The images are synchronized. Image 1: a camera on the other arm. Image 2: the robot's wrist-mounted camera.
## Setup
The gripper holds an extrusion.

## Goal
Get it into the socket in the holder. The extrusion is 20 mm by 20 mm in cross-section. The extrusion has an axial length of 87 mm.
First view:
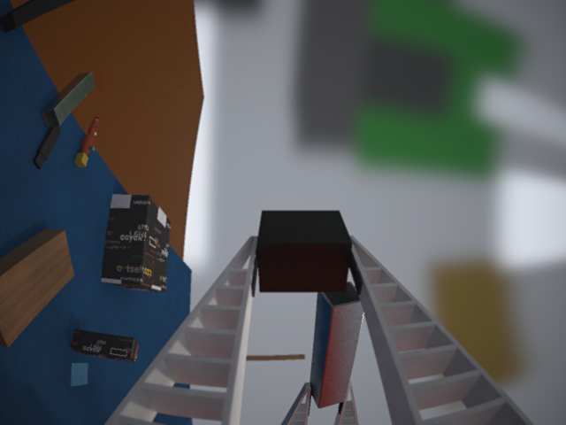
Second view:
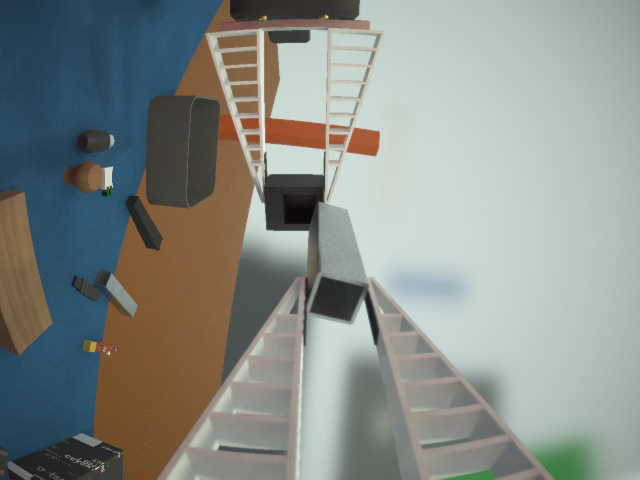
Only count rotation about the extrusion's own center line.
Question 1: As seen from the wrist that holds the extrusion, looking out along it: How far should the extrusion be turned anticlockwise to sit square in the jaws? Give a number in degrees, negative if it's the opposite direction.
16
